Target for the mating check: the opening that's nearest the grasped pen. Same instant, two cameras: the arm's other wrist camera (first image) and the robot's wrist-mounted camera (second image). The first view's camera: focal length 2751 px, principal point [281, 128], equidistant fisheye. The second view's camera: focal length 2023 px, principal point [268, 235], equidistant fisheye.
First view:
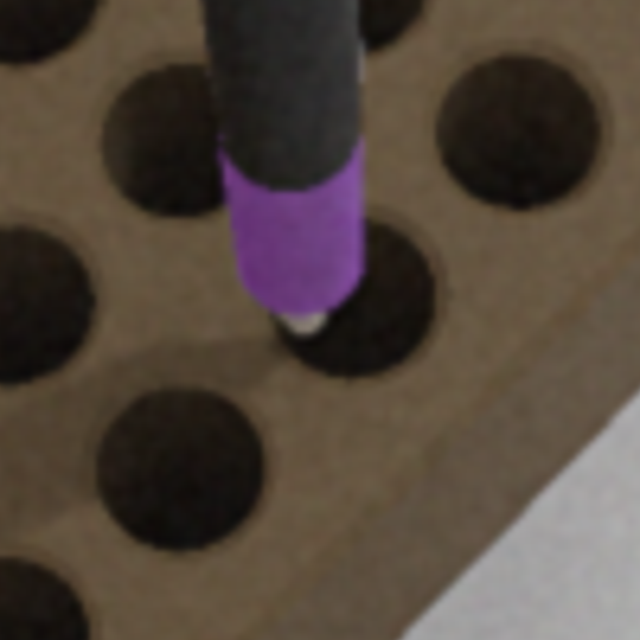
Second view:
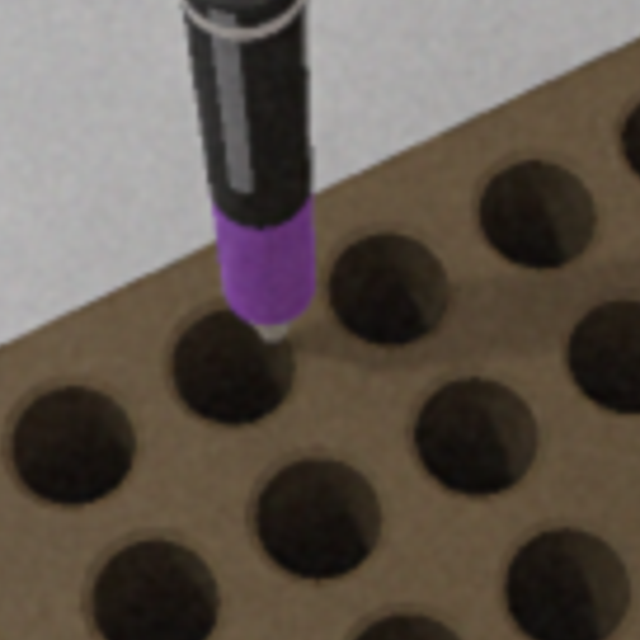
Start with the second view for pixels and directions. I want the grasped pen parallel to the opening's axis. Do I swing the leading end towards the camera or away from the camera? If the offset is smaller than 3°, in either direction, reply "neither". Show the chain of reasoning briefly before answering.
If it were straight, the grasped pen would be seen about 21° from end-on
It's seen about 19° from end-on
Its rear end leans 21 - 19 = 2° towards the camera, so its leading end points away from the camera
Final answer: neither
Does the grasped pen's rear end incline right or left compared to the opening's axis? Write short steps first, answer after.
Leading end at [274, 343]
50 mm back along its center line: [252, 94]
If it were straight, that would be at [284, 75]
The difference has a component of 31.0 px left
At about 15.21 px/mm, that's 31.0 / 15.21 = 2.0 mm
Its rear end leans asin(2.0 / 50) = 2° that way, so its leading end points right
Final answer: Left
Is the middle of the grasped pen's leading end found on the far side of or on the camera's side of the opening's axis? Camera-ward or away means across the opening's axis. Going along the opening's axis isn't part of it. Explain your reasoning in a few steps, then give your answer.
The second view: leading end at [274, 343], opening at [233, 363]
The first view: leading end at [305, 335], opening at [351, 293]
Let g be the gap along the axis, d the offset away from the second view's camera, and s the offset to the right in the second view
s ≈ 3.7 mm
In the second view it looks 1.6 mm out along the axis: 0.34 g + 0.94 d - 0.03 s = 1.6
In the first view it looks -2.2 mm out along the axis: 0.29 g - 0.94 d - 0.17 s = -2.2
Solving: g = 0.2 mm, d = 1.7 mm
Final answer: Far side
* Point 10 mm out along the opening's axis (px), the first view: [345, 247]
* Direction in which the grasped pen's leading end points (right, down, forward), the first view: [0.03, 0.38, 0.93]
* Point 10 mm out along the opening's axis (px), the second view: [232, 321]
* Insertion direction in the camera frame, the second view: [-0.01, 0.40, 0.92]
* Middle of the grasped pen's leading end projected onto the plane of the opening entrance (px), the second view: [274, 344]
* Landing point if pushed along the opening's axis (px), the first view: [305, 335]
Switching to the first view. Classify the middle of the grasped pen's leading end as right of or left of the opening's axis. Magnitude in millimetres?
Left, 3.4 mm
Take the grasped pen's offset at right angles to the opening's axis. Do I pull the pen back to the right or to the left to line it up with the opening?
right
